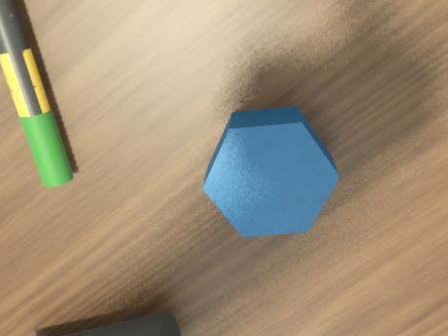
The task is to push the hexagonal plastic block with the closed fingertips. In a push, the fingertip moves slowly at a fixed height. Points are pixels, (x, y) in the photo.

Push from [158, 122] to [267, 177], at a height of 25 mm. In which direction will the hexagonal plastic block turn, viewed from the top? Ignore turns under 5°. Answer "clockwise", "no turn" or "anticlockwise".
no turn
